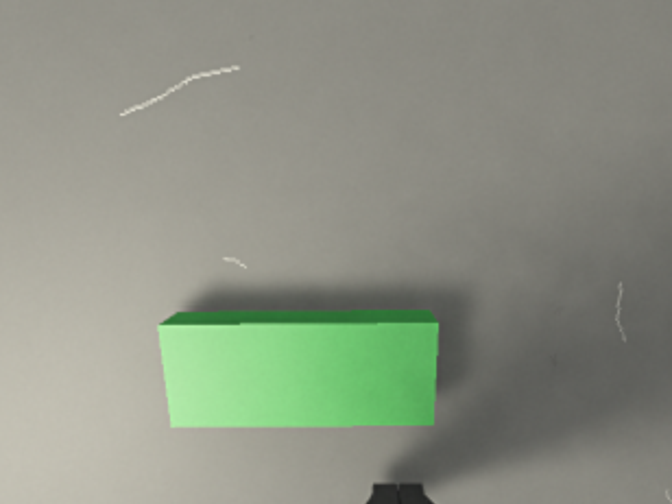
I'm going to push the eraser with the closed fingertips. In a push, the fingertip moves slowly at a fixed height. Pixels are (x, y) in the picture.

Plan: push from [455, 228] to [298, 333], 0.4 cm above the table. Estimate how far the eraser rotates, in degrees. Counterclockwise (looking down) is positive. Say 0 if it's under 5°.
0
